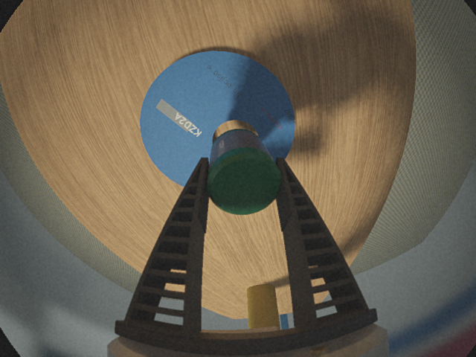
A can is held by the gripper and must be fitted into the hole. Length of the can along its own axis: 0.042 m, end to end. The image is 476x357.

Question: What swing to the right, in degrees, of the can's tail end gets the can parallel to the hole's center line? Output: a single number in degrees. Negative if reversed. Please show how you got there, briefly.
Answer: Leading end at (237, 153)
30 mm back along its center line: (242, 176)
If it were straight, that would be at (238, 181)
The difference has a component of 4.4 px to the right
At about 1.89 px/mm, that's 4.4 / 1.89 = 2.3 mm
Its tail end leans asin(2.3 / 30) = 4° that way, so its leading end points to the left
So: -4
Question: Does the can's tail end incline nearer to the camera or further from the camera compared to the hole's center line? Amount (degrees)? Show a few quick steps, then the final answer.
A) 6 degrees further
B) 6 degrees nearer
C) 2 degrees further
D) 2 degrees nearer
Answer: If it were straight, the can would be seen about 30° from end-on
It's seen about 24° from end-on
Its tail end leans 30 - 24 = 6° nearer to the camera, so its leading end points further from the camera
So: B
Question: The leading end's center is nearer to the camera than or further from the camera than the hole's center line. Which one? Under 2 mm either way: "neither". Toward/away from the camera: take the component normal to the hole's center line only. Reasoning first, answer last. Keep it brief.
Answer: Leading end at (237, 153), hole at (235, 142)
Gap along the axis ≈ 26.0 mm
Pushed straight in, it lands at (237, 137)
Its miss has a component of 4.6 px nearer to the camera
Scale that way ≈ 1.11 px/mm
Offset = 4.6 / 1.11 = 4.1 mm
So: nearer
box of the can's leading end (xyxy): [213, 130, 261, 174]
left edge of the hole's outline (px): (212, 142)
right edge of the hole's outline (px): (258, 141)
